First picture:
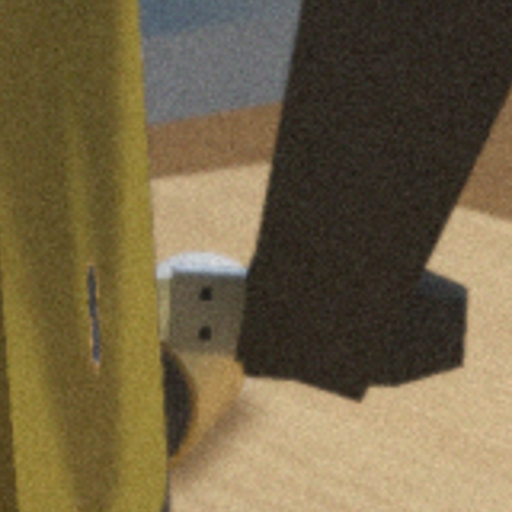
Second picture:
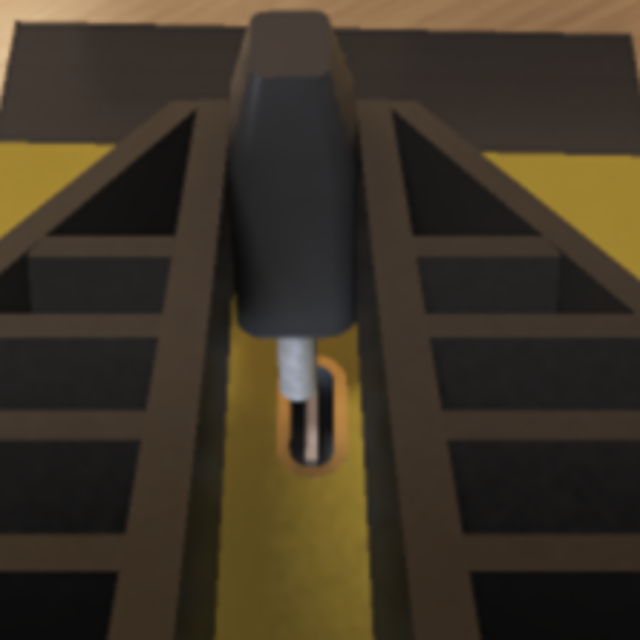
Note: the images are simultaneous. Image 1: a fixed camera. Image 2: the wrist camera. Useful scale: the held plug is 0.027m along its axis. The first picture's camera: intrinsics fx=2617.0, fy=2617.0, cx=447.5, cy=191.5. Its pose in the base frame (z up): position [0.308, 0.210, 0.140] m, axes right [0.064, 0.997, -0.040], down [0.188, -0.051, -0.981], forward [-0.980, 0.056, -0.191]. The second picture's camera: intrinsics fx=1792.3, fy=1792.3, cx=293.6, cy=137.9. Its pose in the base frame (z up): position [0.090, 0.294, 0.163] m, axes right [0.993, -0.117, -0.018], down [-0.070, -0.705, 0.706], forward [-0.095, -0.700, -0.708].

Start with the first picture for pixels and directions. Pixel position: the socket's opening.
(93, 314)
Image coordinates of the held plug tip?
(170, 307)
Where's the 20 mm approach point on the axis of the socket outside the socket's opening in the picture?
(315, 309)
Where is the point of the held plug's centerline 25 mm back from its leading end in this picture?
(448, 325)
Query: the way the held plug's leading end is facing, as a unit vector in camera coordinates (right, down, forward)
[-1.00, -0.06, 0.02]
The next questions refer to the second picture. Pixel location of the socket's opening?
(312, 415)
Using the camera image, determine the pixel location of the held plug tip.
(298, 357)
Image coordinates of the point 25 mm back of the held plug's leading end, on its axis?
(290, 65)
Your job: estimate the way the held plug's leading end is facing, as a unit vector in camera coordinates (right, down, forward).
[0.02, 0.77, 0.63]
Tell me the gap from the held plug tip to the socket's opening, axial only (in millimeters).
6.8 mm
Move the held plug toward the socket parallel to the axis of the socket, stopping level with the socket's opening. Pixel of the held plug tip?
(296, 417)
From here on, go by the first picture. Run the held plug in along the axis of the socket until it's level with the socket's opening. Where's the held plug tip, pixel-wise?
(95, 309)
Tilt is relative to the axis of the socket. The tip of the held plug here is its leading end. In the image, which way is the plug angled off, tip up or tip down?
Tip up
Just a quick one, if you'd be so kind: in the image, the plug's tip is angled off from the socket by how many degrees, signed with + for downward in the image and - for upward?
-5°
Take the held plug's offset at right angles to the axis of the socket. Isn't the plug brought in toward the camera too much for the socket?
No
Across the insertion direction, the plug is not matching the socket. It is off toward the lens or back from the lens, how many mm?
Back from the lens, 1.0 mm.
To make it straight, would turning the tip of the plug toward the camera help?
No
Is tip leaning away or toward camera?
toward
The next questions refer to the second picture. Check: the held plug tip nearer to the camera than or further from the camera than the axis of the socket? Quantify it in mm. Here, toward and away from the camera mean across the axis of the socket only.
Nearer, 0.3 mm
